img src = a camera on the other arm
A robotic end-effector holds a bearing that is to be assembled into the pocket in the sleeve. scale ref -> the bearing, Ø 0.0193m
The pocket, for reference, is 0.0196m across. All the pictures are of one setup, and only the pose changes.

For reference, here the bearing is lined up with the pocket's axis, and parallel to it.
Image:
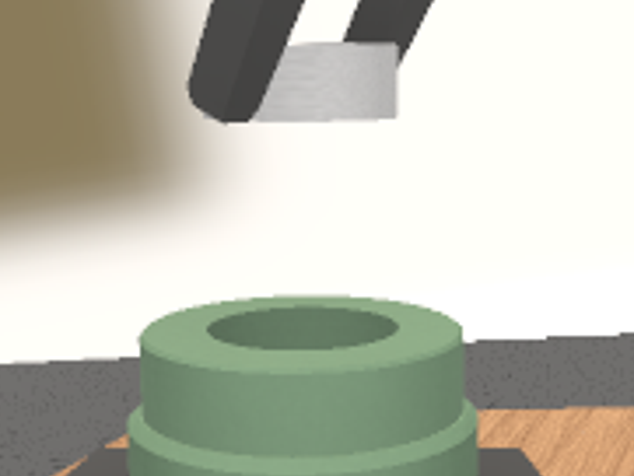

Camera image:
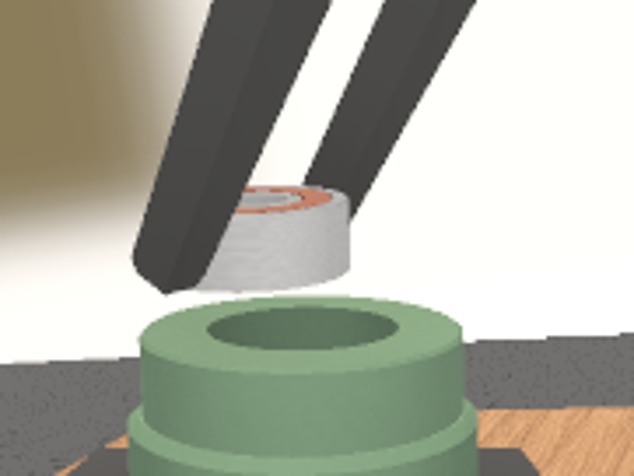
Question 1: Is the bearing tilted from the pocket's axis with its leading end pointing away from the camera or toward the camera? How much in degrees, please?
2° away
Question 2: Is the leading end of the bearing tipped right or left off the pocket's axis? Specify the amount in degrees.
1° right
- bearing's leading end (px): [254, 269]
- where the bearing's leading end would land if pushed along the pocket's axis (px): [255, 331]
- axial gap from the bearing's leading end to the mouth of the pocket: 6.3 mm

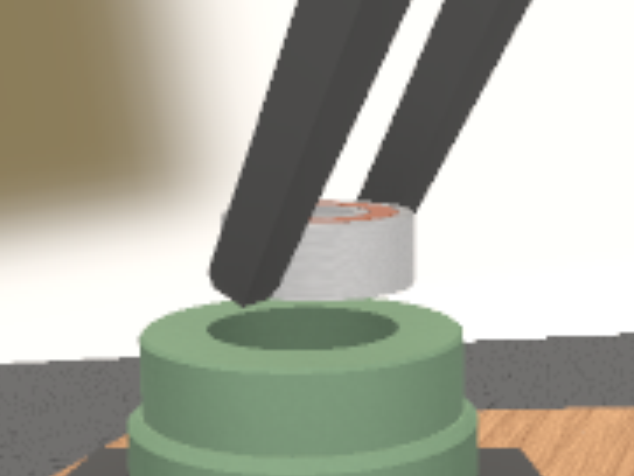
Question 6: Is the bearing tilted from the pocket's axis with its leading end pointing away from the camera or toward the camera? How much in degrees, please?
0°
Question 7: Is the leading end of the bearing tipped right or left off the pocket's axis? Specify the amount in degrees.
0°
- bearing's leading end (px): [318, 281]
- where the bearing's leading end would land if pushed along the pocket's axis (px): [319, 330]
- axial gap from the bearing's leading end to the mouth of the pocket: 5.0 mm

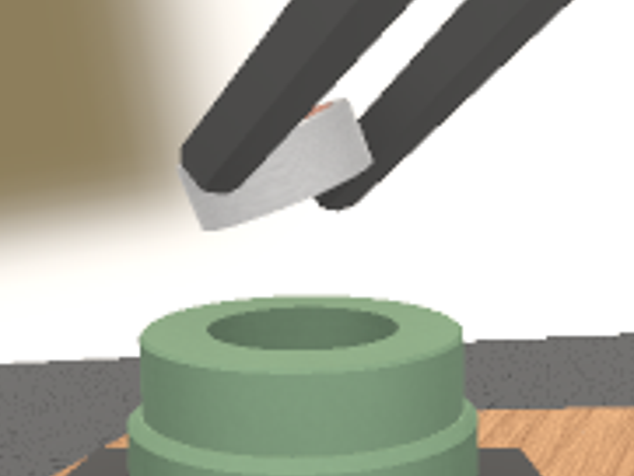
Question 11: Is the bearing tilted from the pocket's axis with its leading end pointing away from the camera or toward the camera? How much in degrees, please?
1° away
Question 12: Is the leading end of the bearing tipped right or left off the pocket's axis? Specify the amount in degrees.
21° right
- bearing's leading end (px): [287, 194]
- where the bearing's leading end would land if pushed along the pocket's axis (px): [289, 316]
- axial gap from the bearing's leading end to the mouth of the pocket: 13.1 mm

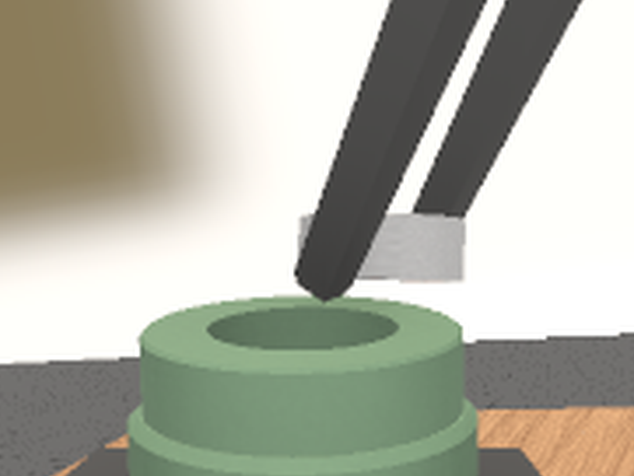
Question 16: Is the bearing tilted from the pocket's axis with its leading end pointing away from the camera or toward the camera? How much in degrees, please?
11° toward
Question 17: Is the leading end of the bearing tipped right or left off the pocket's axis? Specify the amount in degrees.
2° left
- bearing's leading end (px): [380, 279]
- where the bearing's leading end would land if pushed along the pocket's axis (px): [380, 297]
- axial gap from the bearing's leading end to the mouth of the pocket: 2.0 mm

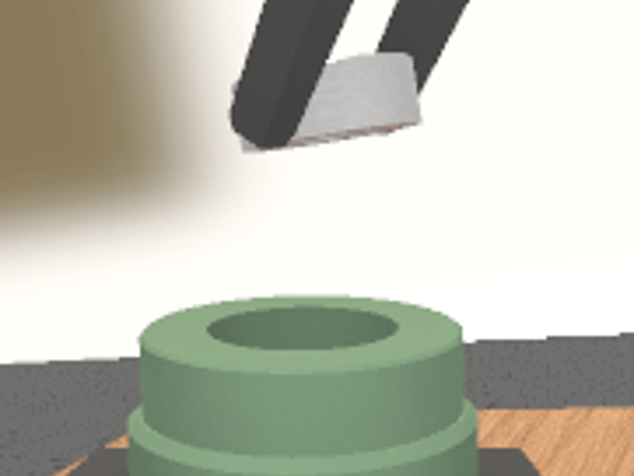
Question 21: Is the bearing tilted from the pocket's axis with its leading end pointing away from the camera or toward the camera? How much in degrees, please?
7° toward
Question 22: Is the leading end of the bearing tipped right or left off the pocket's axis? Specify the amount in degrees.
9° right
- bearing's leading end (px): [332, 137]
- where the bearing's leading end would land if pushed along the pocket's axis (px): [333, 313]
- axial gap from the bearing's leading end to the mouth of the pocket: 18.9 mm
